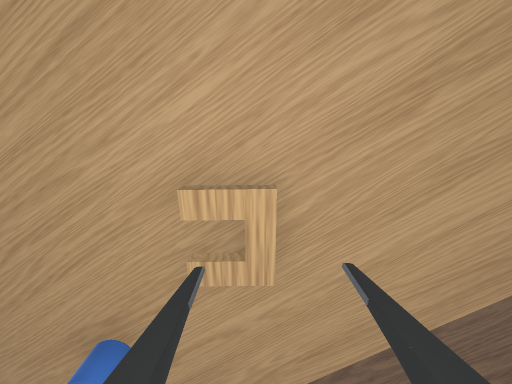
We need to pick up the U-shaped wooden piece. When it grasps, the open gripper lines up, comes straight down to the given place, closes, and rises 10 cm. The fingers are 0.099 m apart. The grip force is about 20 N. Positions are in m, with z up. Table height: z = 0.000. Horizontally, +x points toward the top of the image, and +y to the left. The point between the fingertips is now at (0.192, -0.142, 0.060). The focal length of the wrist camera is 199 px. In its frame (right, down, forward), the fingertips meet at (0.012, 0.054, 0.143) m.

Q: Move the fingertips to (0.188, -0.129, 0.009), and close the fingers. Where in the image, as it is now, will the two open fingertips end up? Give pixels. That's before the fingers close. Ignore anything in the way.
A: (205, 237) and (306, 234)

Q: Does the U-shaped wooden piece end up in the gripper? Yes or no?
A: Yes

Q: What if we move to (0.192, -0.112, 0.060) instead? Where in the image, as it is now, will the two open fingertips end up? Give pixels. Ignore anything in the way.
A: (162, 268) and (299, 265)

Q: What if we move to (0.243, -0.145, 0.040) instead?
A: (210, 192) and (342, 188)
